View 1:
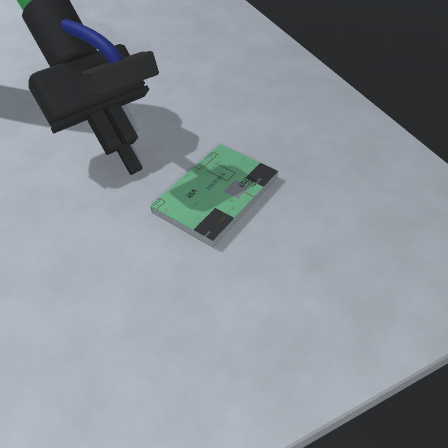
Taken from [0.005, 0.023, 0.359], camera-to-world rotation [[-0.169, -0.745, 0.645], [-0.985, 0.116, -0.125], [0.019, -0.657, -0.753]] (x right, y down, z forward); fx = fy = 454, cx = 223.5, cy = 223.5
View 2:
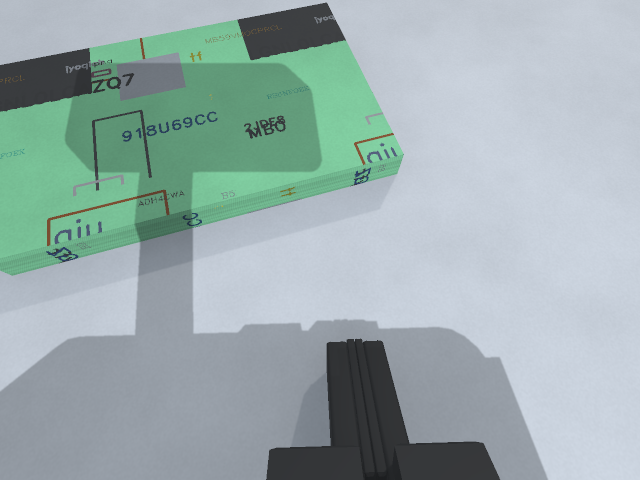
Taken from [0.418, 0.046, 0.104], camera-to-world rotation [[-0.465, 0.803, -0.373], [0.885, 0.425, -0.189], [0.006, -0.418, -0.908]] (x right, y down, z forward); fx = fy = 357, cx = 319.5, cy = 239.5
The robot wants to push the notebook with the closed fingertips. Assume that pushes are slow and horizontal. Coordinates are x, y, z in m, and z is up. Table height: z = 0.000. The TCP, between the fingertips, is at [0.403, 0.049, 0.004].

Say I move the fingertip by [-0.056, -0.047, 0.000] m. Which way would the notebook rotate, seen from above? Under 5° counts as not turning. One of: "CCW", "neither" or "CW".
CCW

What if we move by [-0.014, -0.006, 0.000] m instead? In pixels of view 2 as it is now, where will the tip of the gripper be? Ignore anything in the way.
[356, 299]
